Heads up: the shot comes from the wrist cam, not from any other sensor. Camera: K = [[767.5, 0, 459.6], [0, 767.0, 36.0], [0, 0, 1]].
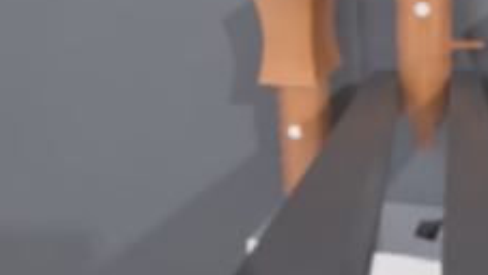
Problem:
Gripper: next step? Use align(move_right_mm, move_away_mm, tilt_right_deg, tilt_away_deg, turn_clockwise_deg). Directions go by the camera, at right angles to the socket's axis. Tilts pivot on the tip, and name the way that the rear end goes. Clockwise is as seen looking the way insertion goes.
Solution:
align(0.4, 1.8, 0, 0, 11)
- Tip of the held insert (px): x=425, y=145
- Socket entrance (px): x=428, y=229
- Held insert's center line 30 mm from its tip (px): x=424, y=30
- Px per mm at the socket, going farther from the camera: 2.0
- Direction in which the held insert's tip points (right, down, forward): [0.00, 0.96, 0.28]
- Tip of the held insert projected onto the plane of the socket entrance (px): x=426, y=233
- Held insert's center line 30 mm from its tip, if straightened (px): x=424, y=30
